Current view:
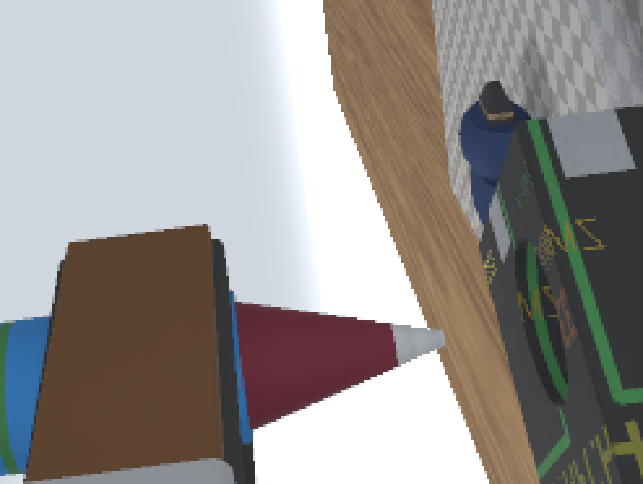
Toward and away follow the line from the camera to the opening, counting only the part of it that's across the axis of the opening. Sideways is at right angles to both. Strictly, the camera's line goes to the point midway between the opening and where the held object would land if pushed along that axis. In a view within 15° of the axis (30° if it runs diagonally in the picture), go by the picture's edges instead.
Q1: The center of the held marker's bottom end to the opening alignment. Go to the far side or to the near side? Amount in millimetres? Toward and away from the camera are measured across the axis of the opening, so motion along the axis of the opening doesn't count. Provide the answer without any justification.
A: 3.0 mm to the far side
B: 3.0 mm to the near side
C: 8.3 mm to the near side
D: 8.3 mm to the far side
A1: D
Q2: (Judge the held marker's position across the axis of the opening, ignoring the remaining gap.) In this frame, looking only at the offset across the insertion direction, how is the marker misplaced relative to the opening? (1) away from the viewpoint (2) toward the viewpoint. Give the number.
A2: 2
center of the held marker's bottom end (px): (443, 338)
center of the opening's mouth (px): (539, 320)
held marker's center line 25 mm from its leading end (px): (251, 363)
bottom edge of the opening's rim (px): (559, 407)
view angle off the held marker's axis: 82.0°
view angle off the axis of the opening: 77.5°
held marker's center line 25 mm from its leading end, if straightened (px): (251, 363)
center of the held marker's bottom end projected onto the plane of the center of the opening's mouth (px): (554, 323)
